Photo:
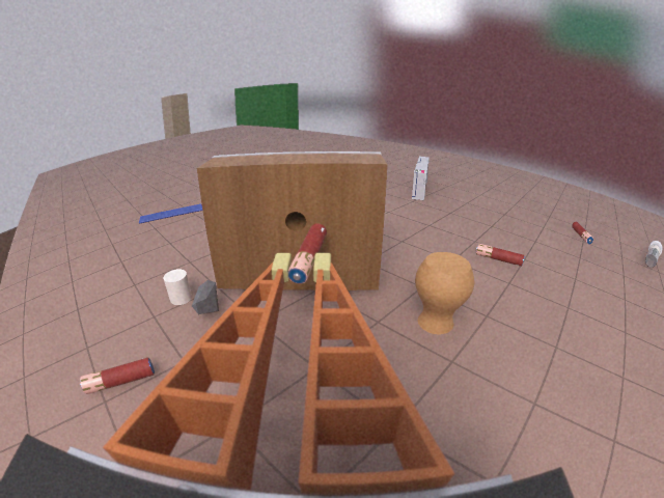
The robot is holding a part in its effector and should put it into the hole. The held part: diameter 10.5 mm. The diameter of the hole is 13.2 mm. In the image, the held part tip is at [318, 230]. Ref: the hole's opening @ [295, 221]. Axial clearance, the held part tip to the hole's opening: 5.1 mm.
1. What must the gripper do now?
Swing the part's tail end 10° to the right and 9° nearer to the camera, pivoting on its leading end. Move the part 1.47 cm to the left and 0.11 cm nearer to the camera. Then push it straight in.
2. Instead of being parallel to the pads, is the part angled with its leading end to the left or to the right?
Right
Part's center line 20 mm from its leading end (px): [309, 249]
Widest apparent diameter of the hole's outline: 21 px
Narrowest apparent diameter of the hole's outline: 19 px
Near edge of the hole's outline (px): [297, 211]
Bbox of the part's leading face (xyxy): [310, 223, 326, 237]
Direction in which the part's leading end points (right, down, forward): [0.21, -0.56, 0.80]
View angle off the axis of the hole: 24°
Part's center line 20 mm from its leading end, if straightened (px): [317, 245]
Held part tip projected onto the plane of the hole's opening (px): [318, 227]
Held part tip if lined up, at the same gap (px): [294, 224]
